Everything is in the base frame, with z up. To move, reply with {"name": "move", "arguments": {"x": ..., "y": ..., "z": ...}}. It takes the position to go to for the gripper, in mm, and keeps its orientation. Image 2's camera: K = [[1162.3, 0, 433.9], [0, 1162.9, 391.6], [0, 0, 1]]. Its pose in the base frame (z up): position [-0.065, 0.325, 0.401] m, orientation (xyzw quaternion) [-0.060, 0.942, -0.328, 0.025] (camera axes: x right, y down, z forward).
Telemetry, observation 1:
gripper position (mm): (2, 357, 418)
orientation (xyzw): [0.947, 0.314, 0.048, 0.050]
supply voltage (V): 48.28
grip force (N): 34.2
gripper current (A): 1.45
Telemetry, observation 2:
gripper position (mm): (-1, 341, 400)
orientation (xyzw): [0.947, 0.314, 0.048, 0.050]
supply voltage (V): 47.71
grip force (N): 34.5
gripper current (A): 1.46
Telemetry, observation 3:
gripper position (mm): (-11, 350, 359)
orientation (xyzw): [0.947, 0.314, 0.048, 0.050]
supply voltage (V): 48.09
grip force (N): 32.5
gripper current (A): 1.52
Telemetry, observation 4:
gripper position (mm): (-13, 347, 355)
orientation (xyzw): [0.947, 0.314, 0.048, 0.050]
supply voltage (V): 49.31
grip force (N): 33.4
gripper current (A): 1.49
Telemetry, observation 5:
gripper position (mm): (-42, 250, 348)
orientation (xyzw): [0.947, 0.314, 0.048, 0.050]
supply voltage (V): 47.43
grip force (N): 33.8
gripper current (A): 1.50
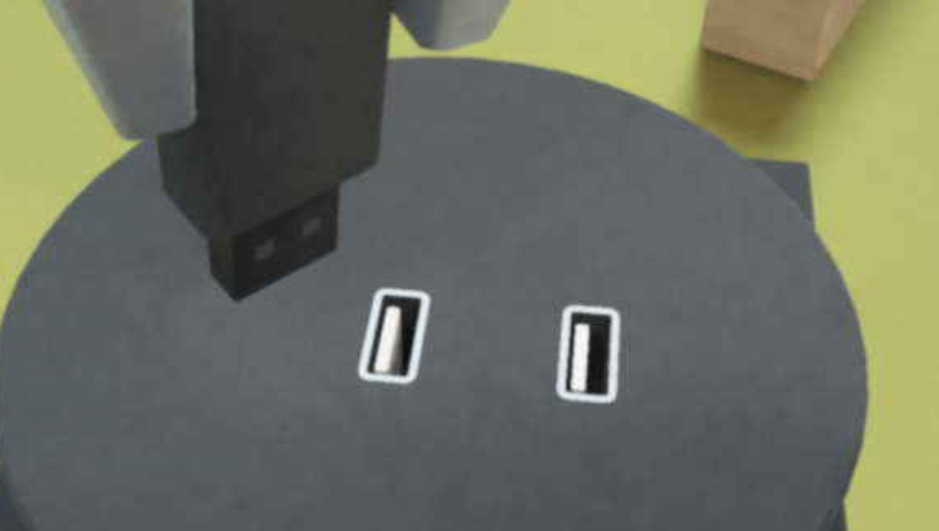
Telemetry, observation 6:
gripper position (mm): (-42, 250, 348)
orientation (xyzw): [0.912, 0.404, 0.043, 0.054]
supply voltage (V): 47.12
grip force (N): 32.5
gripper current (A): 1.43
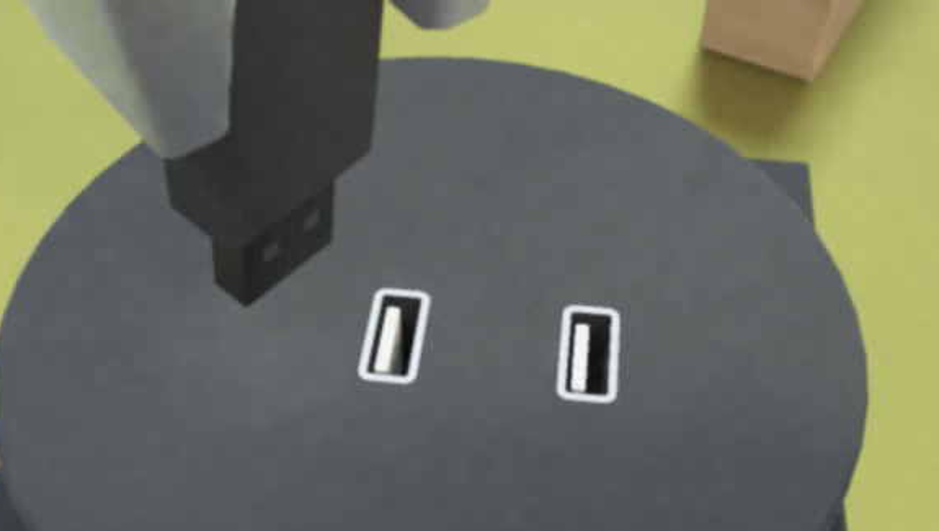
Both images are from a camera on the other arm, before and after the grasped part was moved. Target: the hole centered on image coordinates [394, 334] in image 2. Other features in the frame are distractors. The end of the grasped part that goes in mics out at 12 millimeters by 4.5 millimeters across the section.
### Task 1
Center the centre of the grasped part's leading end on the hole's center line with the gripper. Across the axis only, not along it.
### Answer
{"name": "move", "arguments": {"x": -52, "y": 240, "z": 348}}

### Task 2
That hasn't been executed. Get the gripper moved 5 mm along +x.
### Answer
{"name": "move", "arguments": {"x": -37, "y": 250, "z": 348}}
